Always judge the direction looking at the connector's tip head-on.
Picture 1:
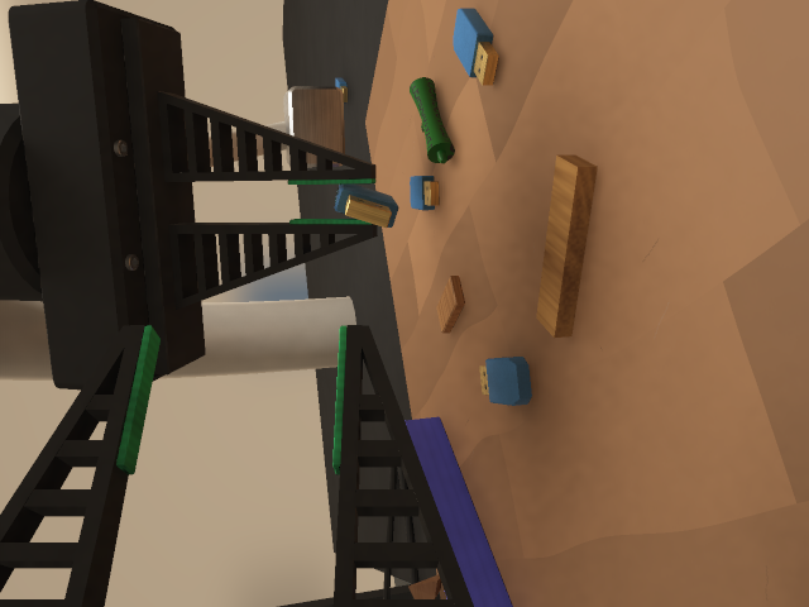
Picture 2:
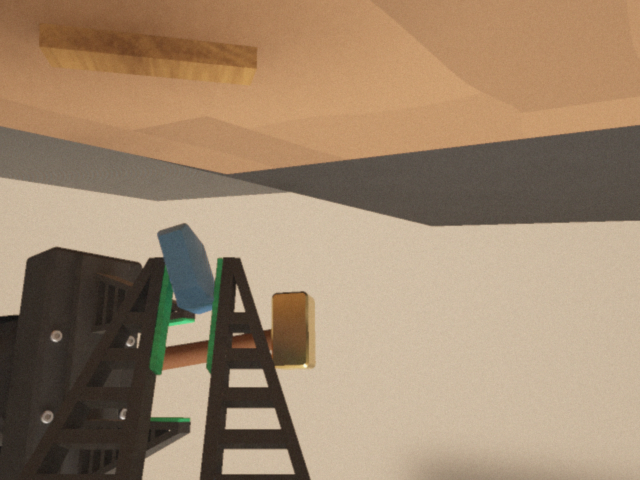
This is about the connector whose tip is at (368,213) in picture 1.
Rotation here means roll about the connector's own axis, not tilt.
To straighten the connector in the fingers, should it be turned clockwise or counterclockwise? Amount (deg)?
Counterclockwise, 19°
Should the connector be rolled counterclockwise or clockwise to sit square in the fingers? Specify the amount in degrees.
Counterclockwise, 19°
